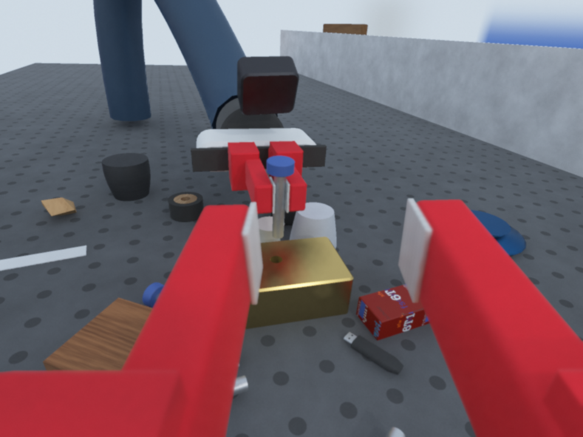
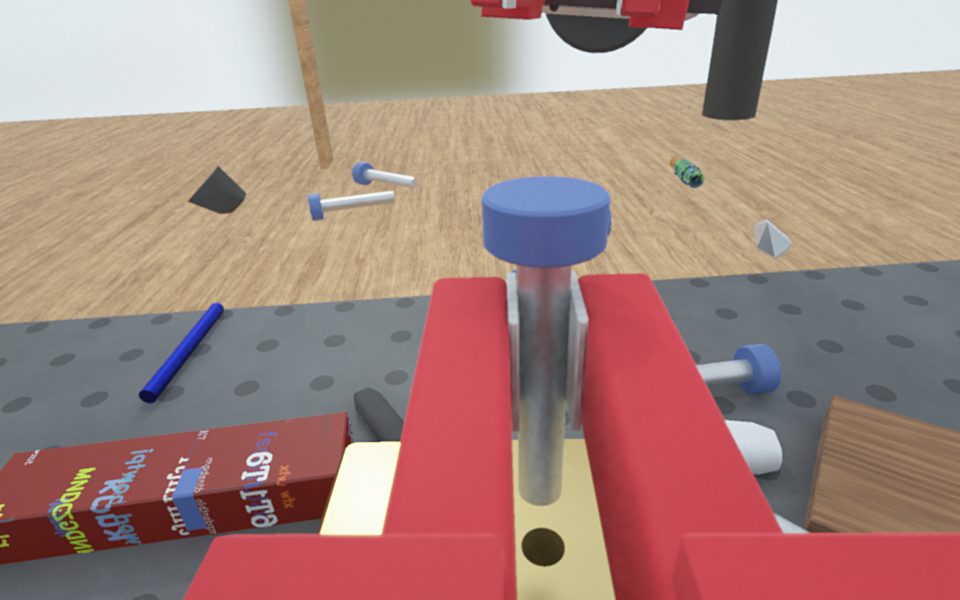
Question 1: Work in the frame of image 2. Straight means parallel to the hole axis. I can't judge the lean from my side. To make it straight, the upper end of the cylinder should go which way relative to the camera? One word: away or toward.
toward
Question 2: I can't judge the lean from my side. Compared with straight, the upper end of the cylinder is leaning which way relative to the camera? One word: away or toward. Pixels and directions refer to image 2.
away
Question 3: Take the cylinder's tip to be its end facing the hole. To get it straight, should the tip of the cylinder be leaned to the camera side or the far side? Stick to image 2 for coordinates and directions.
Lean it 2.5° to the far side.
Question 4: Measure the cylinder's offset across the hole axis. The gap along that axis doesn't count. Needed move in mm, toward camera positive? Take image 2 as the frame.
-1.9 mm
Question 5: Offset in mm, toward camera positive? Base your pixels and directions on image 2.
1.9 mm
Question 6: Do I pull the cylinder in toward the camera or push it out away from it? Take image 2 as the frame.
Push it out away from the camera, 1.9 mm.
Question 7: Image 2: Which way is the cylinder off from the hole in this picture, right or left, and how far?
Left, 0.9 mm
